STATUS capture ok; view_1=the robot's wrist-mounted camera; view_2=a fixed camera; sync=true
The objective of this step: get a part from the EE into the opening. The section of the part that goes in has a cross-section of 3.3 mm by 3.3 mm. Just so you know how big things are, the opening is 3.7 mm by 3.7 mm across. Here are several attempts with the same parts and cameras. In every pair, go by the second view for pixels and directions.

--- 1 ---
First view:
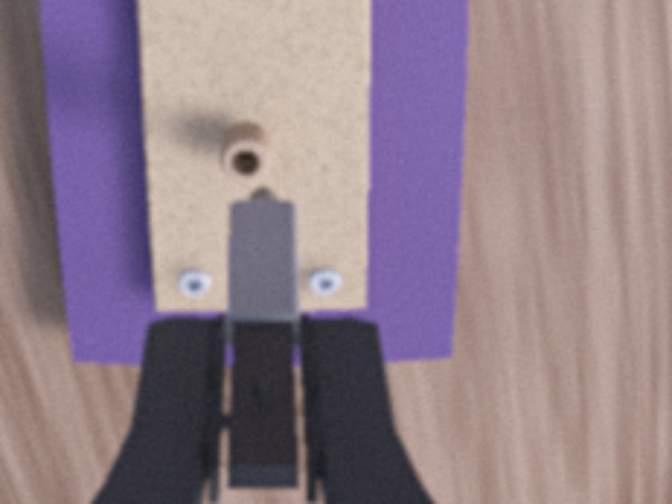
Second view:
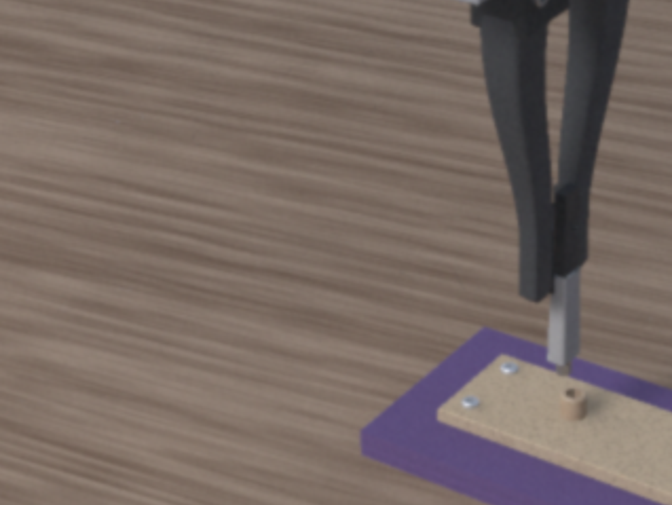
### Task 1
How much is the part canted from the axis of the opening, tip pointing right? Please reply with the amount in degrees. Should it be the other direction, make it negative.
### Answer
0.0
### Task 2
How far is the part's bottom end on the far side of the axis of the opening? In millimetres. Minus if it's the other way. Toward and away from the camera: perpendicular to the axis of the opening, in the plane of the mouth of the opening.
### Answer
-1.0
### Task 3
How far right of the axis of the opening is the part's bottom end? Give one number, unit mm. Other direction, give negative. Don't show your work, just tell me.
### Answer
-2.4
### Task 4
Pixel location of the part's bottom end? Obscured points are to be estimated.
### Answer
(563, 372)
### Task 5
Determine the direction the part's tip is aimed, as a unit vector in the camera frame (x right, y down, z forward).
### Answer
[0.09, 0.87, 0.49]

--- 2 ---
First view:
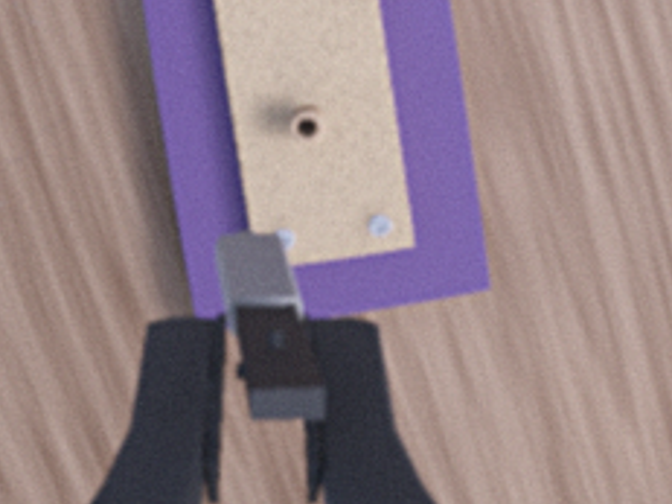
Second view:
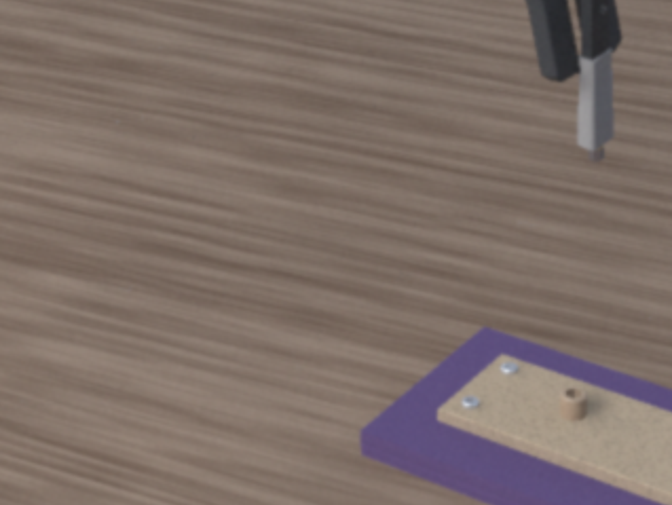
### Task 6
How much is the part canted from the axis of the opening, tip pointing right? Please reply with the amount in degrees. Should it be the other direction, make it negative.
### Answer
1.7
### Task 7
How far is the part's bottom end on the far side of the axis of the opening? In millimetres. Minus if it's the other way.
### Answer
6.5
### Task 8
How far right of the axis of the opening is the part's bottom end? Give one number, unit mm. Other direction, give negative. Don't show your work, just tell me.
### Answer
3.5
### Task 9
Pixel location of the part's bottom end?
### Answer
(596, 157)
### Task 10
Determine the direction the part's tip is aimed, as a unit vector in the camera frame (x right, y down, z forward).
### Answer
[0.14, 0.80, 0.58]

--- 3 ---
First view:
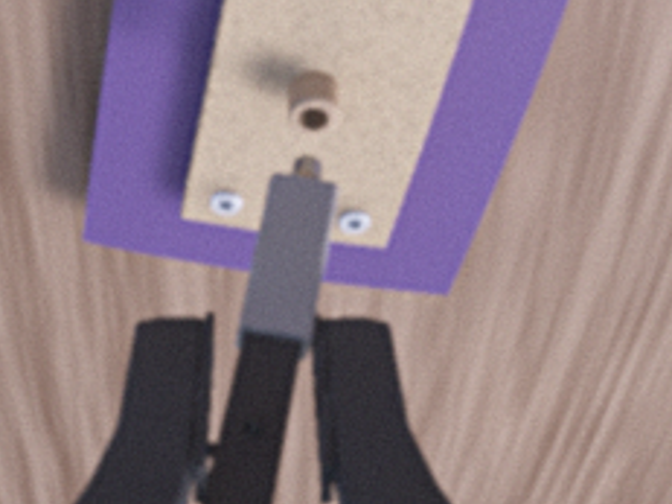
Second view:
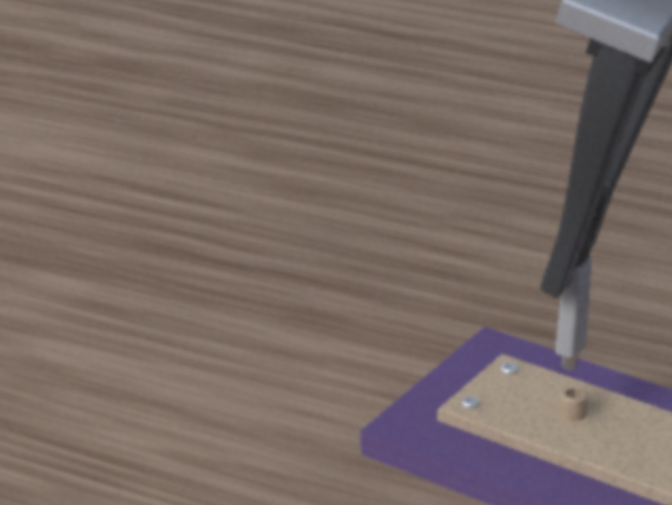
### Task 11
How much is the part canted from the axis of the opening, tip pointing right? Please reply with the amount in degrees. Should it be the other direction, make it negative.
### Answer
-3.1
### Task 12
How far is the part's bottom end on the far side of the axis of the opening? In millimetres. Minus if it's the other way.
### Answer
1.0
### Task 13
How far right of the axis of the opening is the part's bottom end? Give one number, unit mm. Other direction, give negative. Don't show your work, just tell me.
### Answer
-1.2
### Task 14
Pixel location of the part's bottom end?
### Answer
(569, 367)
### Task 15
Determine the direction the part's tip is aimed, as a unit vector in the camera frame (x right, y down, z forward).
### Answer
[0.02, 0.91, 0.42]

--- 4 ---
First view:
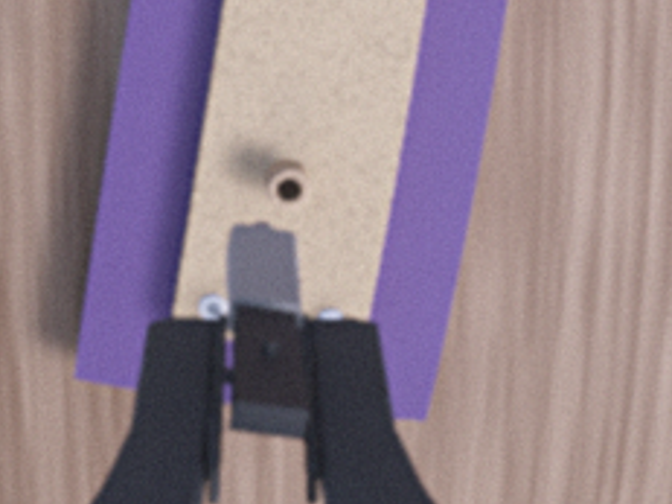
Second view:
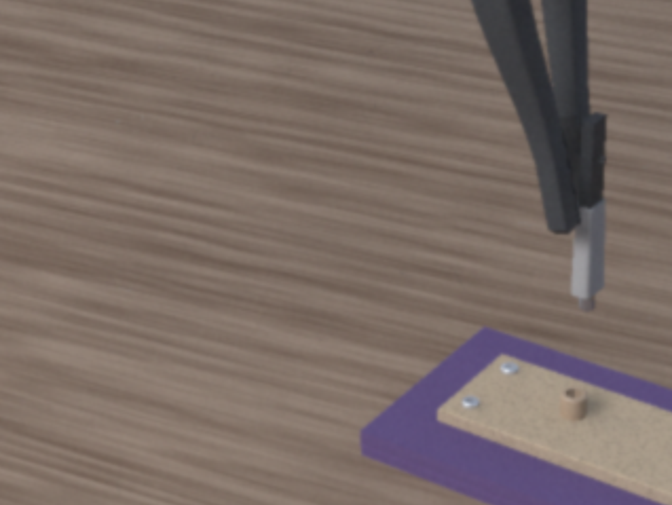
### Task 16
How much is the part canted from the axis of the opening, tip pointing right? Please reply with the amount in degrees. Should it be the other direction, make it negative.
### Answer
-0.6
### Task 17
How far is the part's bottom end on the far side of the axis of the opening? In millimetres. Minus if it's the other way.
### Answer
3.9
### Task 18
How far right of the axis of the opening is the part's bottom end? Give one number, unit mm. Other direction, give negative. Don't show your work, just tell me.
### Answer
2.4
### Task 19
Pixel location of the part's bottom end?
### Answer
(586, 307)
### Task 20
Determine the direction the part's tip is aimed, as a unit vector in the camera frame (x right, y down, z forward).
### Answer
[0.07, 0.87, 0.48]

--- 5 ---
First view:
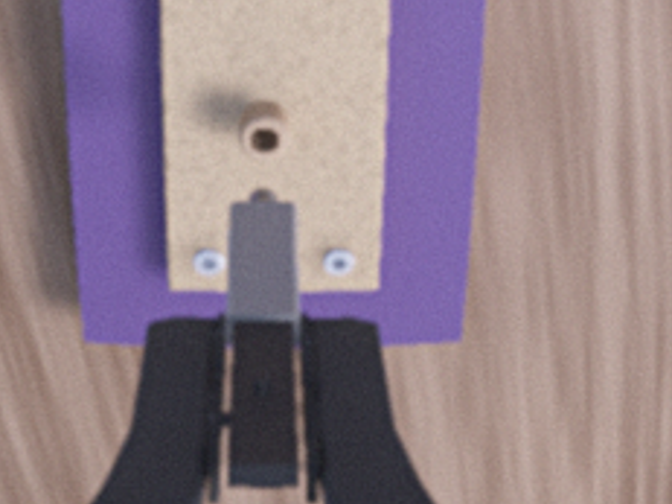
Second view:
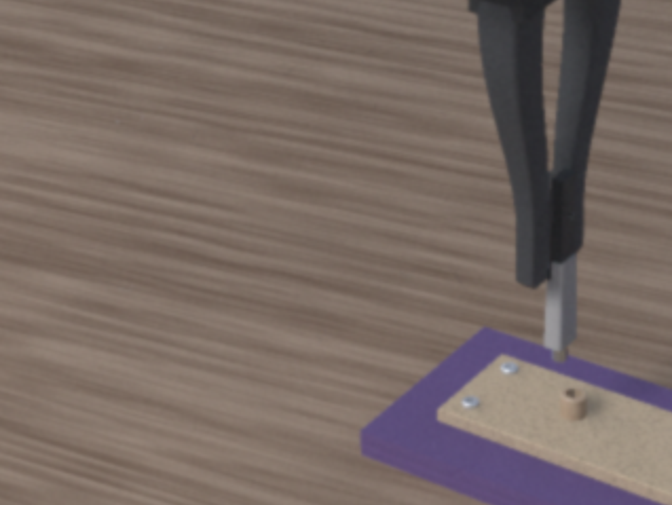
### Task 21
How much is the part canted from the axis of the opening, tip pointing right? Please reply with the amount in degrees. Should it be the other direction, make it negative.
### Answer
-0.1
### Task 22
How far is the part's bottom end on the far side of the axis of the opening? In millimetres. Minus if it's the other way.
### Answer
2.1
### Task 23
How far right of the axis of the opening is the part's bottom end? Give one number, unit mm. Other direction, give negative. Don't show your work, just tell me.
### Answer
-3.3
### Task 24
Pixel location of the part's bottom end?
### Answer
(559, 358)
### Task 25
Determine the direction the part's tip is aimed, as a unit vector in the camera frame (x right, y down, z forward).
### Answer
[0.09, 0.86, 0.50]

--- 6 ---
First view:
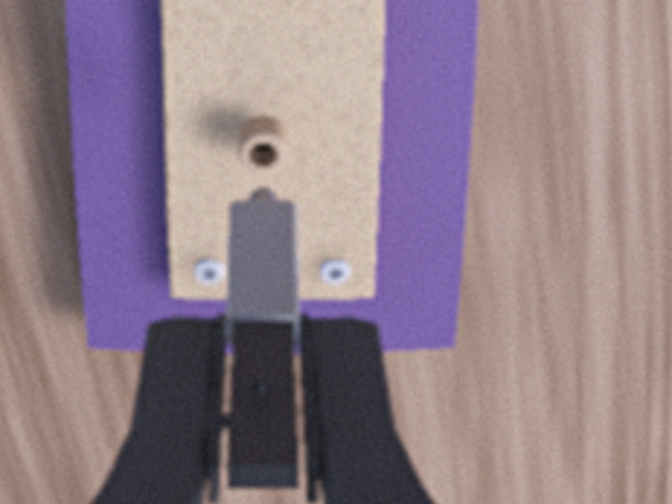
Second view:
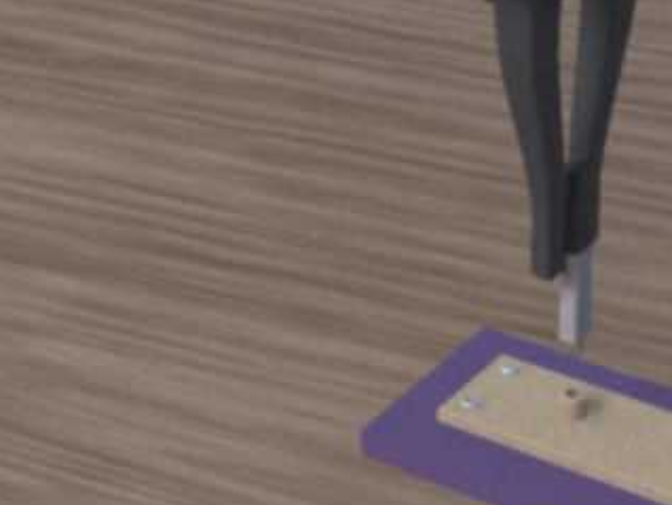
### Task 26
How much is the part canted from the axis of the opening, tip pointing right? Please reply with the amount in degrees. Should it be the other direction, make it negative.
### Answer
0.0
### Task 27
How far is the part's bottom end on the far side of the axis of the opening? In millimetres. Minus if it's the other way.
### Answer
0.0
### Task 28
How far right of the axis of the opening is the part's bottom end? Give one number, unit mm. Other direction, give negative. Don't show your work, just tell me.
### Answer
0.0
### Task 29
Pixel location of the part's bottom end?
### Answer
(575, 351)
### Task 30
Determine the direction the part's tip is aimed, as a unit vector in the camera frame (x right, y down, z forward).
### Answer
[0.09, 0.87, 0.49]
